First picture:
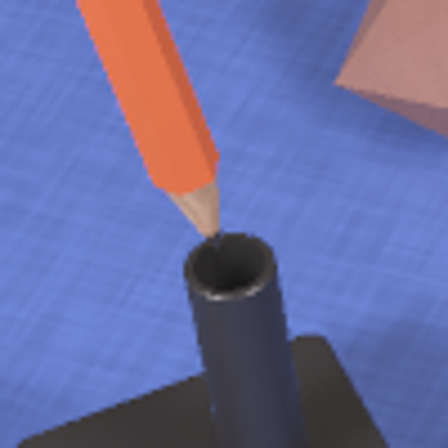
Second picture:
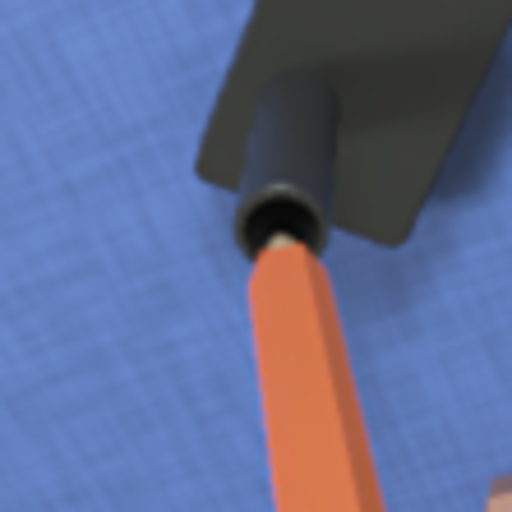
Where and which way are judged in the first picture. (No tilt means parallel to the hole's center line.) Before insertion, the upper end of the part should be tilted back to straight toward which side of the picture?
Right

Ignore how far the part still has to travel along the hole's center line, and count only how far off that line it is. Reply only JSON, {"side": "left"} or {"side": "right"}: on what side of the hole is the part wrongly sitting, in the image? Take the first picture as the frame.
{"side": "left"}

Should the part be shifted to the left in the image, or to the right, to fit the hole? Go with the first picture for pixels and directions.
It should be shifted to the right.
